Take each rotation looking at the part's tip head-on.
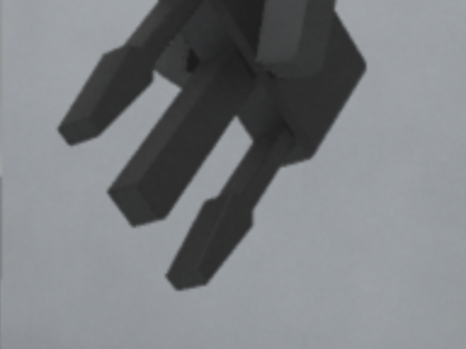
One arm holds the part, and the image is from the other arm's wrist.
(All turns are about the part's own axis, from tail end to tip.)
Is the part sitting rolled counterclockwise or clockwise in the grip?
Counterclockwise
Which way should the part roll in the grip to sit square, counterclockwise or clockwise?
Clockwise
